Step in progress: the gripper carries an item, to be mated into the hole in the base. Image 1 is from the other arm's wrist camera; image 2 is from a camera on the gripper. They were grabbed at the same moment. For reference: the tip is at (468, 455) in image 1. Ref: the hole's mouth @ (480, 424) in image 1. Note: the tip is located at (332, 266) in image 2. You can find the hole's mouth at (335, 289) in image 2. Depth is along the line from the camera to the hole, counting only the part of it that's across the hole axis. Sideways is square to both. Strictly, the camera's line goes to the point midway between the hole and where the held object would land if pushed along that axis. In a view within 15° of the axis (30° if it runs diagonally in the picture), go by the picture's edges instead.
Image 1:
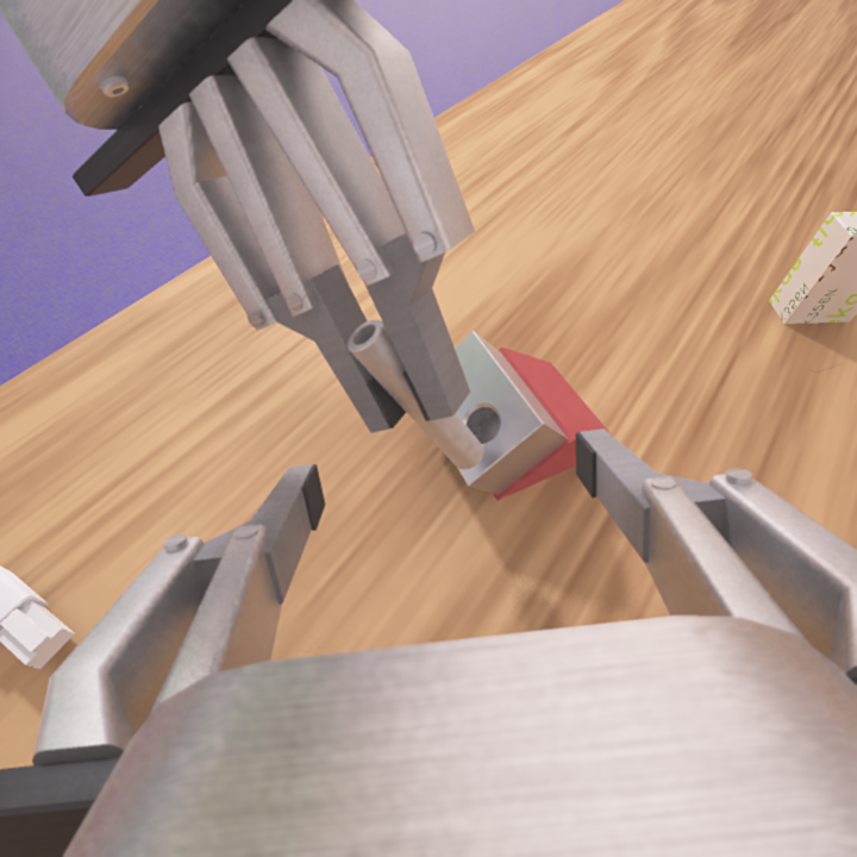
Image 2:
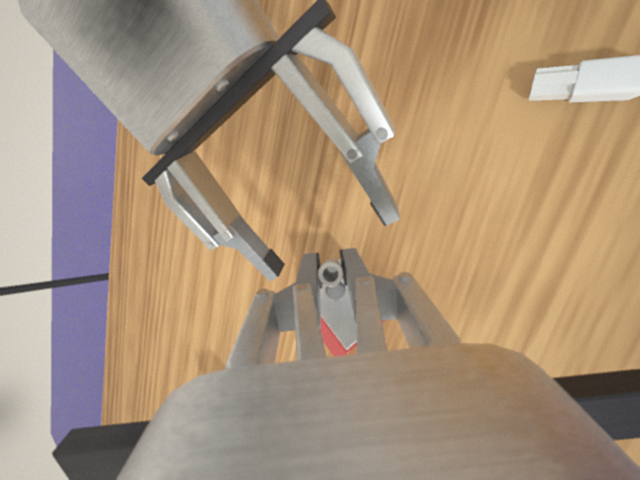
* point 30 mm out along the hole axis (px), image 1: (430, 399)
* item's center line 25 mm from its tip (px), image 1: (427, 407)
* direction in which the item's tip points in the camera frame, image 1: [0.51, 0.56, 0.65]
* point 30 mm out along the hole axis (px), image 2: (333, 276)
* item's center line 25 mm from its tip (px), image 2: (331, 269)
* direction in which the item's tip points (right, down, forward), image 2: [0.06, 0.04, 1.00]
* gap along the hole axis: 8.5 mm
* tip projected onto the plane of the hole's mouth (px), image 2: (333, 270)
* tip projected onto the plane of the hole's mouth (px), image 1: (481, 460)
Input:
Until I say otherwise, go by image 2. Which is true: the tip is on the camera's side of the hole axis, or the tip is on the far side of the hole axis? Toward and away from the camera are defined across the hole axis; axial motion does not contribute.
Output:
far side
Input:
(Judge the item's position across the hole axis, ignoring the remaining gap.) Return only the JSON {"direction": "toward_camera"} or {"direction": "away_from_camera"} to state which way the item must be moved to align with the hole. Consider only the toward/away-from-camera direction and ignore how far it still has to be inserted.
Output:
{"direction": "toward_camera"}
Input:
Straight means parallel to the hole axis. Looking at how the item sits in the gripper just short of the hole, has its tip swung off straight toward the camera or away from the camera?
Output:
Its tip has swung 21° away from the camera.
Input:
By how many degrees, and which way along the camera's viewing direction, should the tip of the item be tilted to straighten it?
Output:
21° toward the camera
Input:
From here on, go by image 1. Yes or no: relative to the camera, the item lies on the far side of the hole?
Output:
No
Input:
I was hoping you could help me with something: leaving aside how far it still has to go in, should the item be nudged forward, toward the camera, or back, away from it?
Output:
back
